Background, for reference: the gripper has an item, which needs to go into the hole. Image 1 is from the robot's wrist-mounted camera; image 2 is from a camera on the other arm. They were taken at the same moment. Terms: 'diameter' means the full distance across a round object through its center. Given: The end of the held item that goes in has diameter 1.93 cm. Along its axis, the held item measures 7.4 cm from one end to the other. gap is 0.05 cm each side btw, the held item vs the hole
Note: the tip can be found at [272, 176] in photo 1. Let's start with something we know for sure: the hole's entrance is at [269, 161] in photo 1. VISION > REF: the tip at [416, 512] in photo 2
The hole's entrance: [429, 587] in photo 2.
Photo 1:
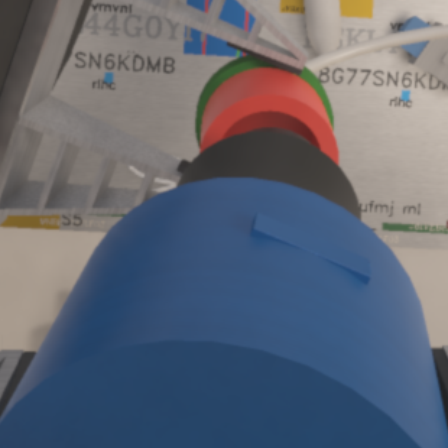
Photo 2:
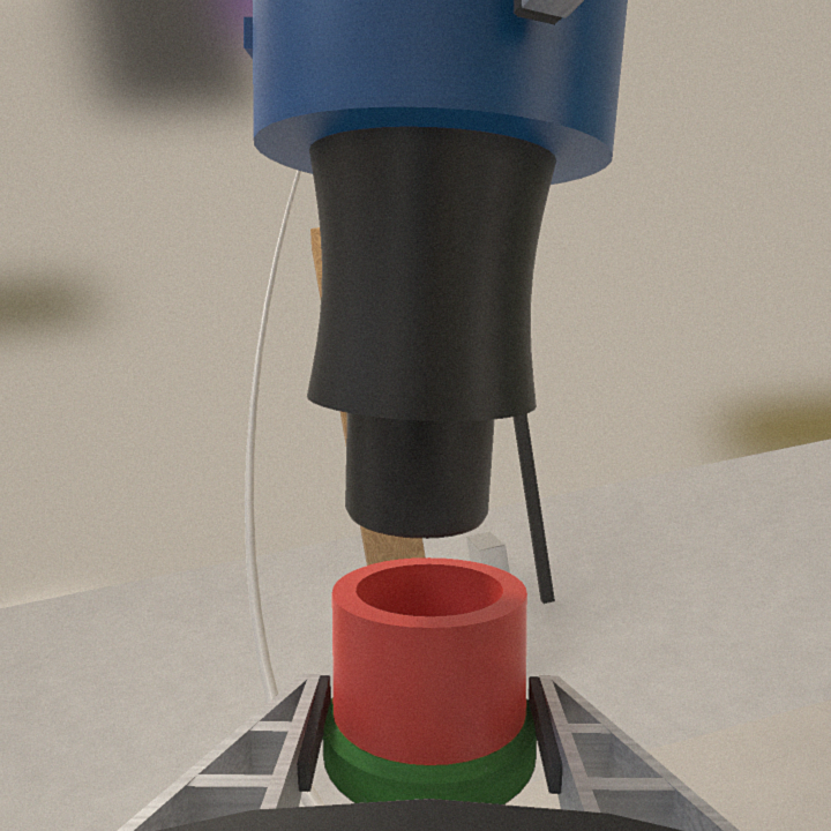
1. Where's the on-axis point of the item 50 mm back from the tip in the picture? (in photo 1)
[241, 371]

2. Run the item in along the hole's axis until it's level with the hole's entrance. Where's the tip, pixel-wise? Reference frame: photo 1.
[268, 152]

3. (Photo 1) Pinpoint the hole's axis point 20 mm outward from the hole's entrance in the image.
[275, 212]

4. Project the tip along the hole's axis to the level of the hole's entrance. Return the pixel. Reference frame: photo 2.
[416, 589]

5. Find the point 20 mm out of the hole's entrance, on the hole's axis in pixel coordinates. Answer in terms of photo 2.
[429, 443]

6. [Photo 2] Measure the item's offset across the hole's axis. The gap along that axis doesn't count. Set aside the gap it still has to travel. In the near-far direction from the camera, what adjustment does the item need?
Move it farther from the camera.

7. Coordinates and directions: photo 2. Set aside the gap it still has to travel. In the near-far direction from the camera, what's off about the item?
It's too near the camera.

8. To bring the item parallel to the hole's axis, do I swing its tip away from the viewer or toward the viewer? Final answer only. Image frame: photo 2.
toward

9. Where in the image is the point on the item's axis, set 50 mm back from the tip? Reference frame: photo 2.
[434, 116]

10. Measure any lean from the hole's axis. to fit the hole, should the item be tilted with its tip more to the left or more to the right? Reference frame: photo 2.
right

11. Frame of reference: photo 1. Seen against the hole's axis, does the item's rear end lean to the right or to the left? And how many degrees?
left, 7 degrees

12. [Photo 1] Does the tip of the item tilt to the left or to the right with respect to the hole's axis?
right
